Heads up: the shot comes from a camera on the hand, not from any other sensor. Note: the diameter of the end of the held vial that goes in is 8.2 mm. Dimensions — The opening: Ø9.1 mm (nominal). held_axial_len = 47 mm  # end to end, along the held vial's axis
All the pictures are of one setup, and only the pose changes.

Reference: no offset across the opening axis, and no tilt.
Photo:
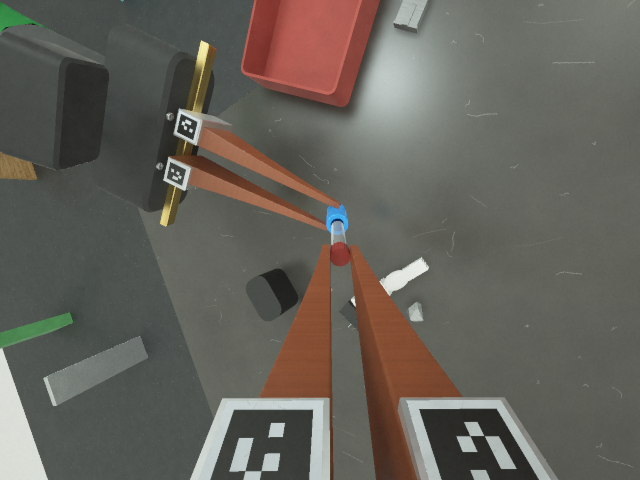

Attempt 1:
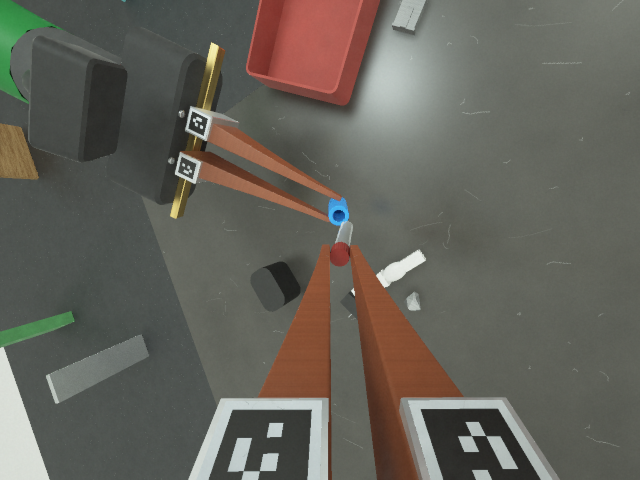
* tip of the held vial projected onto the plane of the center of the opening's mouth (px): [345, 218]

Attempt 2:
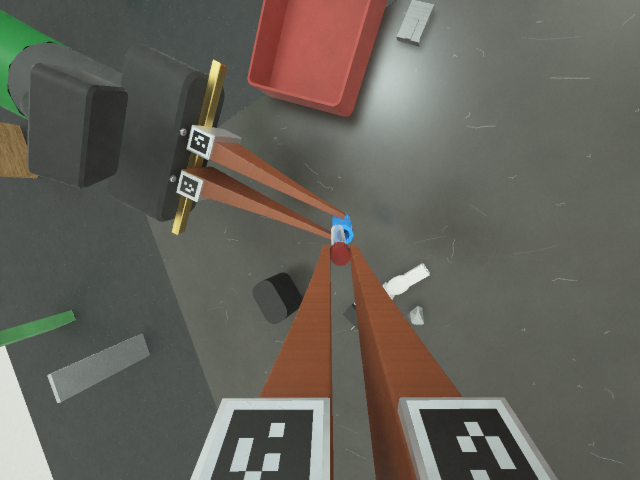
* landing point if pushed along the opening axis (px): [337, 225]

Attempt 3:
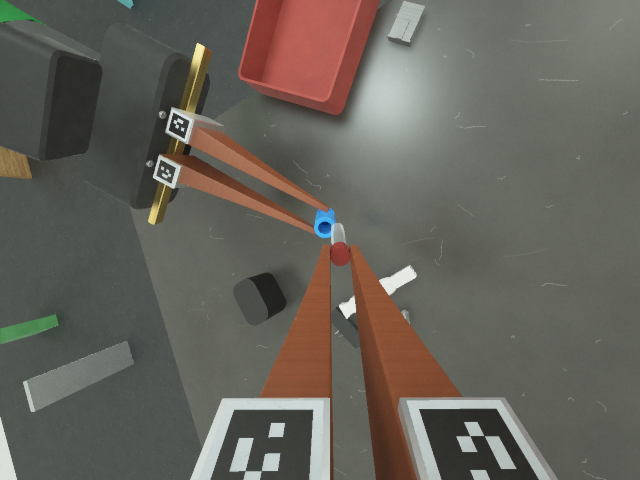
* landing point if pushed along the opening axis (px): [337, 227]

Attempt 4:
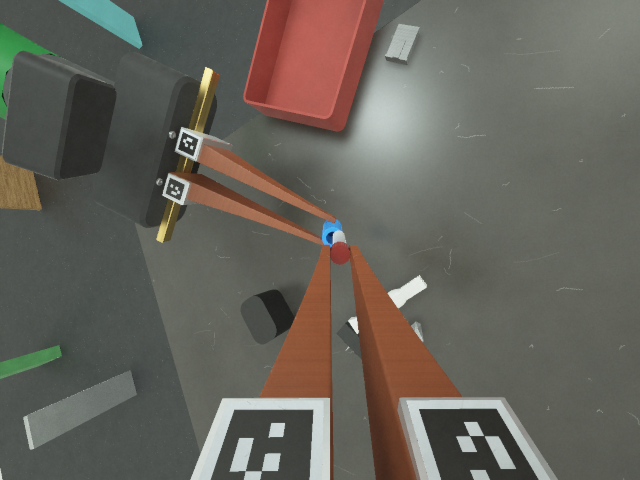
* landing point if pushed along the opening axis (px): [338, 236]

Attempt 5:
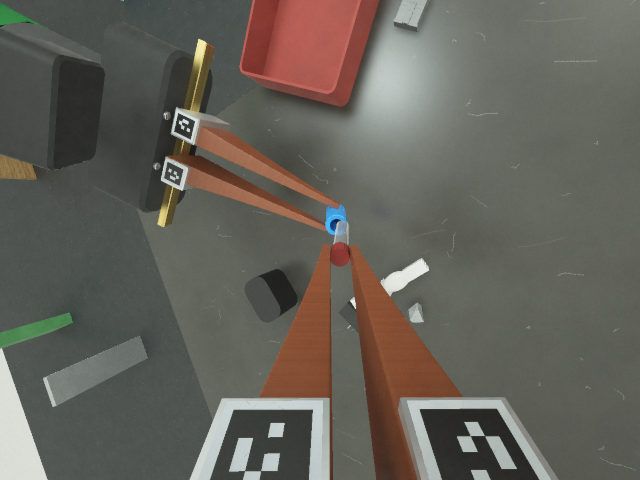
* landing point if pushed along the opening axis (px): [342, 225]
